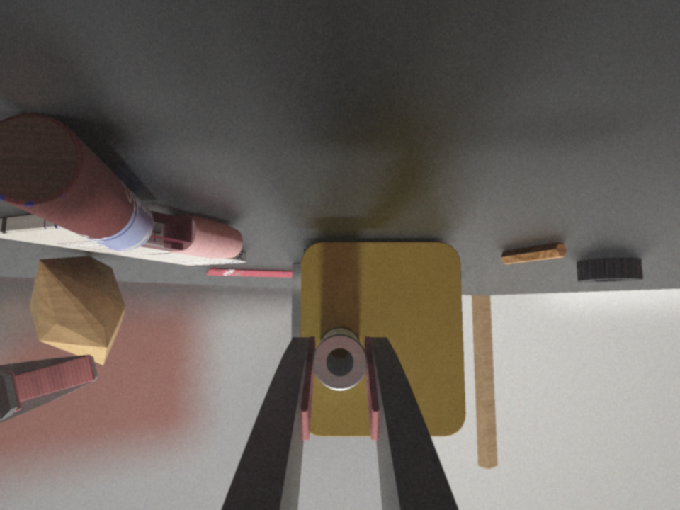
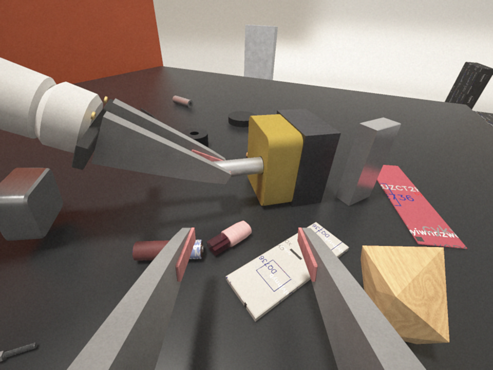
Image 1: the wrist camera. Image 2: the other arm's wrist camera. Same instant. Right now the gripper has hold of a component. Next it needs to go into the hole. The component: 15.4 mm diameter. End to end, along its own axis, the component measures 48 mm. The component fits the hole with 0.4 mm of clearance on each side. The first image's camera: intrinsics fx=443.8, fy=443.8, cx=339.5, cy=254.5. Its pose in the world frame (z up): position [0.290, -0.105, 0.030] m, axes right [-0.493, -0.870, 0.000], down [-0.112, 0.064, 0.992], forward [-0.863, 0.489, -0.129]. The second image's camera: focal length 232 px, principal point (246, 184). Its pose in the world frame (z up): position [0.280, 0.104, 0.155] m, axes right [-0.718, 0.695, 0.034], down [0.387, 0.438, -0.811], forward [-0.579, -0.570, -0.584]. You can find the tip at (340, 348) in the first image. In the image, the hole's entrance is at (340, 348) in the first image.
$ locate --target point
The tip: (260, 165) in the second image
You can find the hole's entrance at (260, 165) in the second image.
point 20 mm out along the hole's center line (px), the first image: (340, 352)
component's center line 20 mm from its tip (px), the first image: (340, 353)
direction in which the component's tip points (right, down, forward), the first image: [0.00, 0.13, 0.99]
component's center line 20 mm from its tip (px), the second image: (240, 167)
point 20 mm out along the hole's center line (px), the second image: (240, 167)
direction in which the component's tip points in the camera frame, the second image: [0.97, -0.12, 0.22]
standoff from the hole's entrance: 0.2 mm
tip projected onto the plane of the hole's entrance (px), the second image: (261, 165)
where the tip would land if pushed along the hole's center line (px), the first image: (340, 348)
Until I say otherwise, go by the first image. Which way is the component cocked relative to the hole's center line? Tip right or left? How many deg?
0 degrees
